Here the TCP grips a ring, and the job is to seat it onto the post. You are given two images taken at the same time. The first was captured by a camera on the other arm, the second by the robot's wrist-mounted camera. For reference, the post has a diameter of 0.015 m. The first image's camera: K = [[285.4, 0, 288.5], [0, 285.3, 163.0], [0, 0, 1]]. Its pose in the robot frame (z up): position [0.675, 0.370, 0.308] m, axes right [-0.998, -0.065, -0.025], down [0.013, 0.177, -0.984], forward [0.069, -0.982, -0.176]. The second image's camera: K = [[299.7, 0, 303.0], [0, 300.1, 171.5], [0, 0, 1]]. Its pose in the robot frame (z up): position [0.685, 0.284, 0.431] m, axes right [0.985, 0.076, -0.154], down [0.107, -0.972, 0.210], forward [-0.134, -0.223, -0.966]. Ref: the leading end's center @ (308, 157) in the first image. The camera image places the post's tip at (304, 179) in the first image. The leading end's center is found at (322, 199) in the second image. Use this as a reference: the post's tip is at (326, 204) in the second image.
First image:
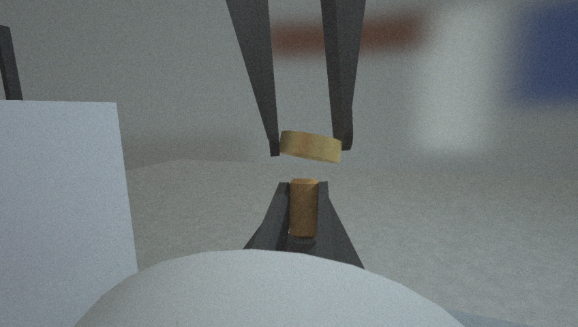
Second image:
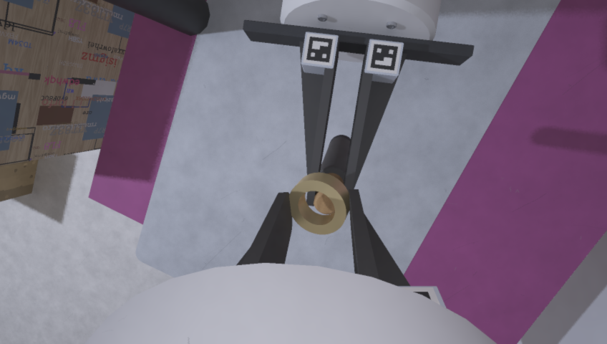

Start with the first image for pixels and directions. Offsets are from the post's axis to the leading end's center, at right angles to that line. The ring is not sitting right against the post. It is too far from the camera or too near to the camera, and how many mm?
Too near to the camera, by 8.3 mm.
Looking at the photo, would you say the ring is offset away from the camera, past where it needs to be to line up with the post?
No
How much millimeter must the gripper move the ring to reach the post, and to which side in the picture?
1.3 mm to the left
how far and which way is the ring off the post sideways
1.3 mm right
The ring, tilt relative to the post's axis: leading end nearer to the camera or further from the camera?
Nearer
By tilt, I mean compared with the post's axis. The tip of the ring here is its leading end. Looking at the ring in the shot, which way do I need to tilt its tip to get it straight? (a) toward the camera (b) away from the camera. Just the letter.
b
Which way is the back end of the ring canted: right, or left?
It's canted right.
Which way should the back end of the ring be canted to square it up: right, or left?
It should be canted left.
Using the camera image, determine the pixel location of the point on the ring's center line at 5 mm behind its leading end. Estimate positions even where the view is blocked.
(309, 147)
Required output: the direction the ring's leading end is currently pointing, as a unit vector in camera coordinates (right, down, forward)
[-0.19, 0.98, -0.02]
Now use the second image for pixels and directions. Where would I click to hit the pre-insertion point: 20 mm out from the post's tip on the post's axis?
(321, 223)
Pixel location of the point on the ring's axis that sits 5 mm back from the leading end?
(319, 203)
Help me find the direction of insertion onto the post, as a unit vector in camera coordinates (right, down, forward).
[0.19, -0.37, 0.91]
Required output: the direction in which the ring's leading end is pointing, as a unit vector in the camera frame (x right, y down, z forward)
[0.36, -0.38, 0.85]
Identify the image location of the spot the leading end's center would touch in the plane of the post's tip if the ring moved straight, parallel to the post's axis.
(325, 190)
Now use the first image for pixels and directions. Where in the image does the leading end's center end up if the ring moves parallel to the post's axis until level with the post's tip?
(307, 180)
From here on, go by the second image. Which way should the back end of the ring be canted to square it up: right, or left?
It should be canted right.
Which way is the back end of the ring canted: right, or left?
It's canted left.
